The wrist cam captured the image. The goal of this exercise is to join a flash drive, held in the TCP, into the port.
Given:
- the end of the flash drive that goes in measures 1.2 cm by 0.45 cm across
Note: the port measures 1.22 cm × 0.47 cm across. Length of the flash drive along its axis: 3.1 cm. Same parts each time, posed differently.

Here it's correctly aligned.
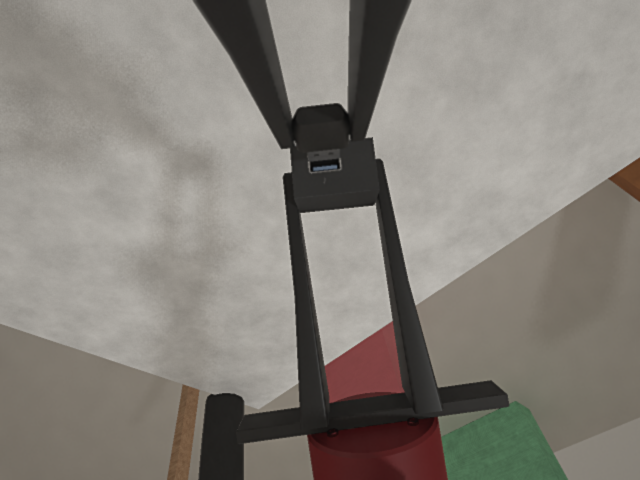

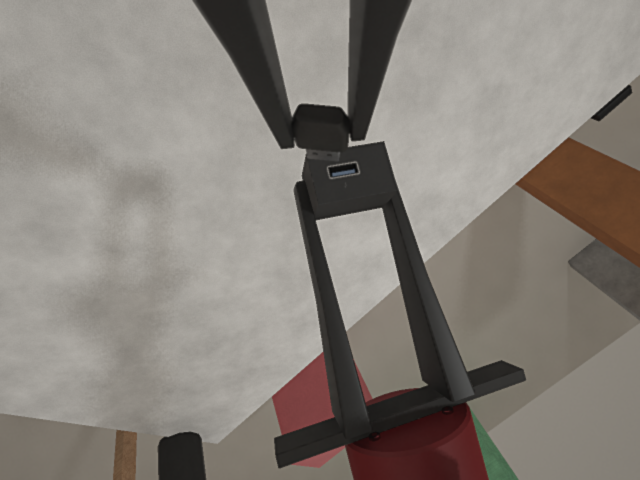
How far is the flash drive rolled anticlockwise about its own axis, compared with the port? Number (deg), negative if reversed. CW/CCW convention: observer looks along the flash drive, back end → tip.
-20

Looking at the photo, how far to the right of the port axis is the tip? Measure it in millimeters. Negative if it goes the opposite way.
-9.4

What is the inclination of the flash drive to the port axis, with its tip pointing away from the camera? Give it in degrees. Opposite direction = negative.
+6

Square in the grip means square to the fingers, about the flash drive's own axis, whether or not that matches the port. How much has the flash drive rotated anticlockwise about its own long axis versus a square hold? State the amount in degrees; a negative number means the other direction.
-13

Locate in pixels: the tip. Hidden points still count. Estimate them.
(323, 154)

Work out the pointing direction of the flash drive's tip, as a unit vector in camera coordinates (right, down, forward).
[0.05, 0.20, 0.98]

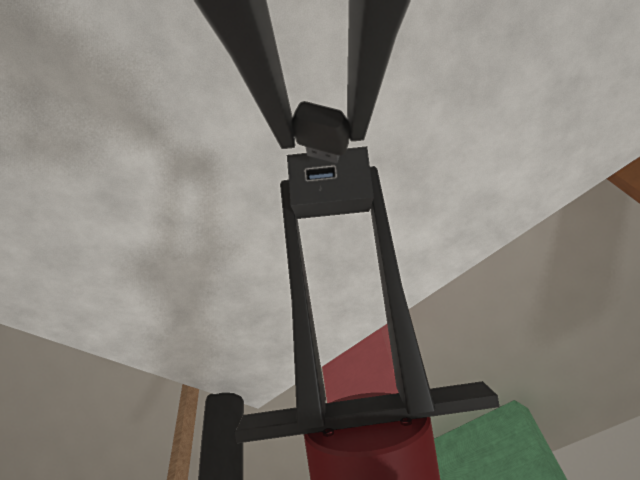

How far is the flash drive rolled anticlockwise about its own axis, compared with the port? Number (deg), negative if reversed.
-22

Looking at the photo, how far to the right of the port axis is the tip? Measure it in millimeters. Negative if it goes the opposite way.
+2.0

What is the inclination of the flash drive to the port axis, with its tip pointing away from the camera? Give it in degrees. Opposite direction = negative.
0

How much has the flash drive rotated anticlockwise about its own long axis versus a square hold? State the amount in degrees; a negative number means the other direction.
-22

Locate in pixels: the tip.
(323, 154)

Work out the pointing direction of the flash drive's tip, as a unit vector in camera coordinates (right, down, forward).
[0.05, 0.19, 0.98]

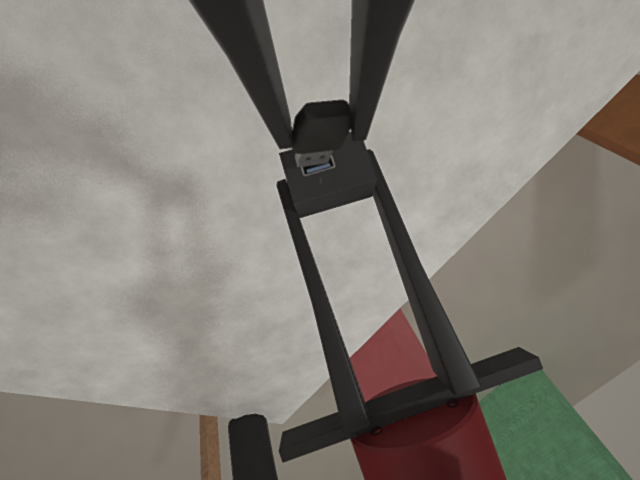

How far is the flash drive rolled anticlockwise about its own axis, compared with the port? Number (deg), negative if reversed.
-3

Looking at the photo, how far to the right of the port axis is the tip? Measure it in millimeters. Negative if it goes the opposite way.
-2.1

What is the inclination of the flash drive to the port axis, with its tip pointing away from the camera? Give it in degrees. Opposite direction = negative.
-6

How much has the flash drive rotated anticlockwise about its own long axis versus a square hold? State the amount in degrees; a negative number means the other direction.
+9

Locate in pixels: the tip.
(311, 160)

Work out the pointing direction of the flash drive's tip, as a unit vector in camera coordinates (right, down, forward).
[-0.18, 0.32, 0.93]
